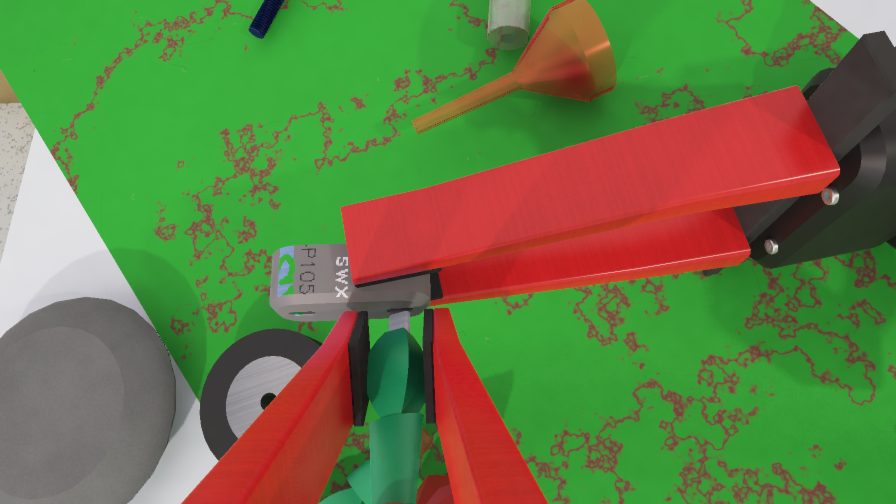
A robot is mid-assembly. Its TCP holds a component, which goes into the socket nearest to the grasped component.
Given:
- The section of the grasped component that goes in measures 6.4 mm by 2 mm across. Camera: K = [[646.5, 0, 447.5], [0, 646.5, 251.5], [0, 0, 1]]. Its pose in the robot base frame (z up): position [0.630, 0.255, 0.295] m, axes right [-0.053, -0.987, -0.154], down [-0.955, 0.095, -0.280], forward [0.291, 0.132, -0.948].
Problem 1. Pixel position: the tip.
(399,314)
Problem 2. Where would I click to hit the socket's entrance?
(400,310)
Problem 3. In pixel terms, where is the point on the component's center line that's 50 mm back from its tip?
(393,500)
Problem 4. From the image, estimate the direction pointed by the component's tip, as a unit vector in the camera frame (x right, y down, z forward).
[-0.02, -0.79, 0.61]
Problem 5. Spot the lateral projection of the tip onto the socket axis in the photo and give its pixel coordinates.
(400,313)
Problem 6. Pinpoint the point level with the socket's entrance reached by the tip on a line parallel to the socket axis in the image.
(399,311)
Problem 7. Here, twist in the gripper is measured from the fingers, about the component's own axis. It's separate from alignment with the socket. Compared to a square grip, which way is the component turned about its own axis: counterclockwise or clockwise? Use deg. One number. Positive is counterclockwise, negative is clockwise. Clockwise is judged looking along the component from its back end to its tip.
25
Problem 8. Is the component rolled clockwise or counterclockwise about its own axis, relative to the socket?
Counterclockwise
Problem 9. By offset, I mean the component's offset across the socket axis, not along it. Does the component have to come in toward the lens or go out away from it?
in
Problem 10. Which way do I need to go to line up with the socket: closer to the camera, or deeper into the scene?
Closer to the camera.
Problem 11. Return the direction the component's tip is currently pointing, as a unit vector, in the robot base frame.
[0.94, 0.02, -0.35]
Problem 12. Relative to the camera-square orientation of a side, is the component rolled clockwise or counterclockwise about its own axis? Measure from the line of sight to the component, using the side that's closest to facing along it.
Counterclockwise
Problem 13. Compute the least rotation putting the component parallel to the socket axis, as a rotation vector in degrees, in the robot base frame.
[0, -15, -1]
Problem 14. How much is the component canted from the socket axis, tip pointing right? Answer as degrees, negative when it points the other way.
2
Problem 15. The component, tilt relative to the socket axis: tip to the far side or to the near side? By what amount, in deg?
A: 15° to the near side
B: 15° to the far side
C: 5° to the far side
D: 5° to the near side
B
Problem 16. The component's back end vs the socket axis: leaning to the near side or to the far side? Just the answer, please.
Near side
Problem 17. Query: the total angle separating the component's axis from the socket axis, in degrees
15°
